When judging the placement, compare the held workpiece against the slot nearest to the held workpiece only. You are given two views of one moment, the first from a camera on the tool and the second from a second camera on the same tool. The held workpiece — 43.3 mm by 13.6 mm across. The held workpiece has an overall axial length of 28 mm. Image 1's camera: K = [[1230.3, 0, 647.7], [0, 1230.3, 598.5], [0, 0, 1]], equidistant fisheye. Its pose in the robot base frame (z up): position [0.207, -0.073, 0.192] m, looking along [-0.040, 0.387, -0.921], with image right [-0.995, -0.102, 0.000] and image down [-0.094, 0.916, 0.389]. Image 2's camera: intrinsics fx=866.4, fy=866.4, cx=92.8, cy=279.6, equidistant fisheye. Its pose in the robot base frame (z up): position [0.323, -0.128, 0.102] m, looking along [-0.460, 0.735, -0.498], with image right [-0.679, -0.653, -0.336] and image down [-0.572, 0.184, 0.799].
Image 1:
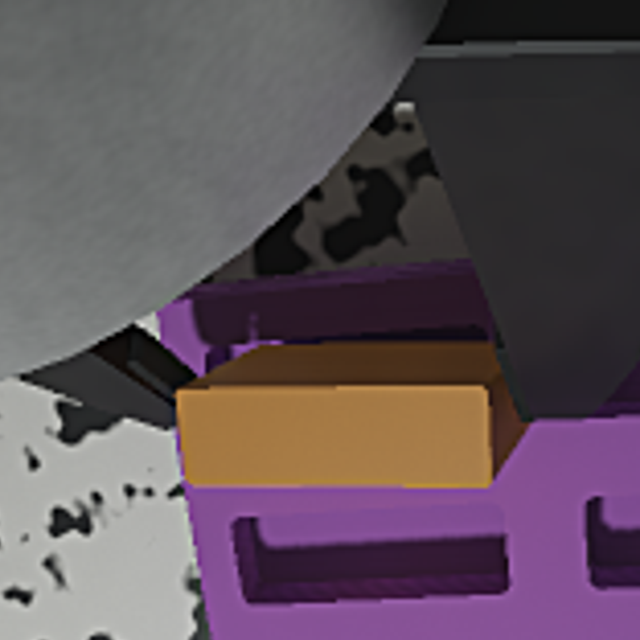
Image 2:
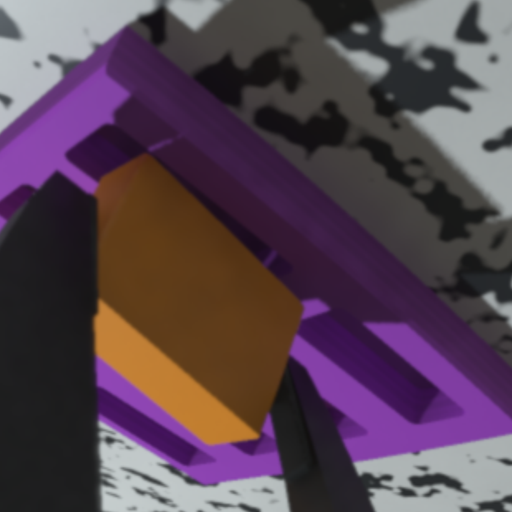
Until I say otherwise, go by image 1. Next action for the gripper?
Swing the held workpiece's back end 5 degrees right, pivoting on its leading end. Turn it 3 degrees counterclockwise, as seen from its back end. Move the held workpiece 7 mm left. Then slide it straight in.
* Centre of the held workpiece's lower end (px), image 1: (388, 386)
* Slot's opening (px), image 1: (346, 384)
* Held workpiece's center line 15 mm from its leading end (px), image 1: (359, 410)
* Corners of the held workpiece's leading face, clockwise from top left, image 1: (253, 345), (528, 341), (530, 431), (261, 430)
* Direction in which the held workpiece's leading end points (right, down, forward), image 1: [0.08, -0.39, 0.92]
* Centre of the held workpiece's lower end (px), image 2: (206, 244)
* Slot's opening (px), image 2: (181, 213)
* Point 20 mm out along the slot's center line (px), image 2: (147, 304)
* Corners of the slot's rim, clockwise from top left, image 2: (60, 155), (109, 119), (298, 270), (241, 292)
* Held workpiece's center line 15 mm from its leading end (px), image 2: (178, 308)
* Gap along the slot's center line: 2 mm
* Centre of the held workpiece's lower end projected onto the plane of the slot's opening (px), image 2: (209, 236)
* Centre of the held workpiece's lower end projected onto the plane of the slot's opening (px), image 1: (391, 383)
